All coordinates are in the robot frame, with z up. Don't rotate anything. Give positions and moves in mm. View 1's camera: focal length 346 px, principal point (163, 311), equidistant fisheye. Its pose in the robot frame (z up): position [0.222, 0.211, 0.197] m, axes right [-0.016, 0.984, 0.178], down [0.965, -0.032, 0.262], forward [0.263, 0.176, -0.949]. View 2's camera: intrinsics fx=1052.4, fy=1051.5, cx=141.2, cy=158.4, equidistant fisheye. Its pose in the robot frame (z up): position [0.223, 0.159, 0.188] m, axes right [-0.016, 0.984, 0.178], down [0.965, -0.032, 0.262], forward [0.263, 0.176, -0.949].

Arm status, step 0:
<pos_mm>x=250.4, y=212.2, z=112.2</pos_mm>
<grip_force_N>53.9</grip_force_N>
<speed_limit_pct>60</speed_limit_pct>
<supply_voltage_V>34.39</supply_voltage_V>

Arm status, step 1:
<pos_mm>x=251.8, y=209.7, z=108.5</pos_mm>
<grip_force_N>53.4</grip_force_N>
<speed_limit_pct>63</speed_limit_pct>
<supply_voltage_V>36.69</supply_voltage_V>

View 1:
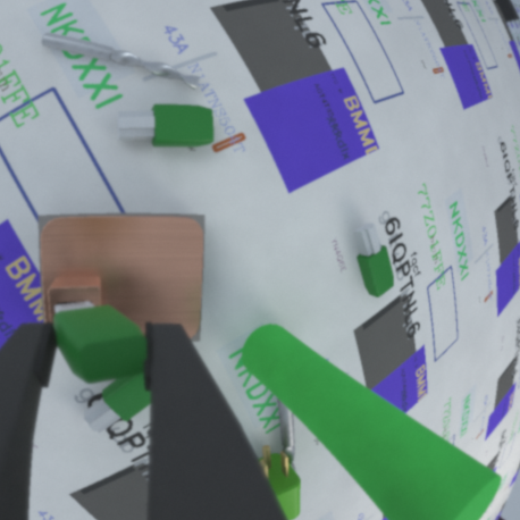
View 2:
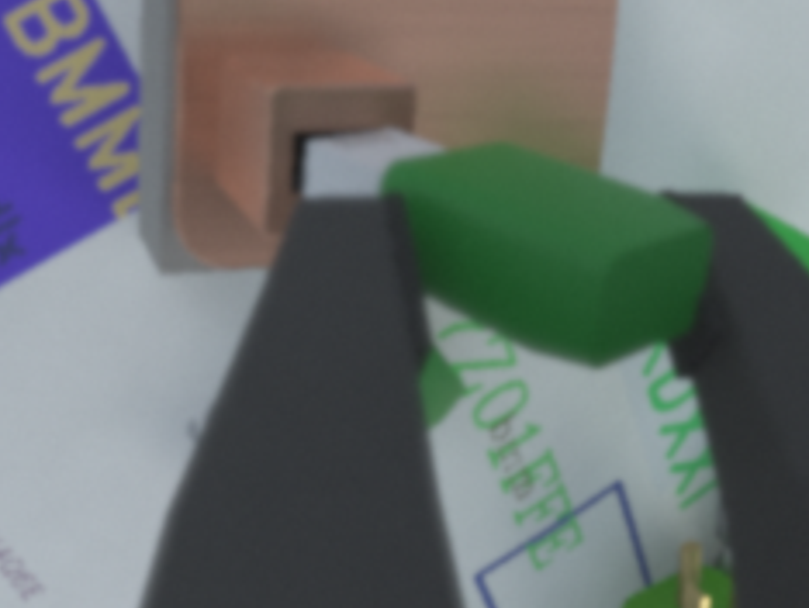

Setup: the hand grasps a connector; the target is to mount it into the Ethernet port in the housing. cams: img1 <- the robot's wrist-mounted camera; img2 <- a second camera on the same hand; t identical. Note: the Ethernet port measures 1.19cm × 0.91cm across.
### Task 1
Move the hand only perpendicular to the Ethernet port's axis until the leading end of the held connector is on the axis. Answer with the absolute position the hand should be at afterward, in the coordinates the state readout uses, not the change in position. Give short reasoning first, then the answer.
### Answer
Now at x=251.8, y=209.7, z=108.5
Move by x=0.5, y=0.5, z=0.0
x: 251.8 + 0.5 = 252.3
y: 209.7 + 0.5 = 210.2
z: 108.5 + 0.0 = 108.5
So: x=252.3, y=210.2, z=108.5
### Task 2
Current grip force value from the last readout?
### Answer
53.4 N
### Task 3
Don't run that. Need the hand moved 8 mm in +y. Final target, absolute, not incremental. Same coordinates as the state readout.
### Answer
x=251.8, y=217.7, z=108.5
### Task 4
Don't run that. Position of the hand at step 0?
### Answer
x=250.4, y=212.2, z=112.2
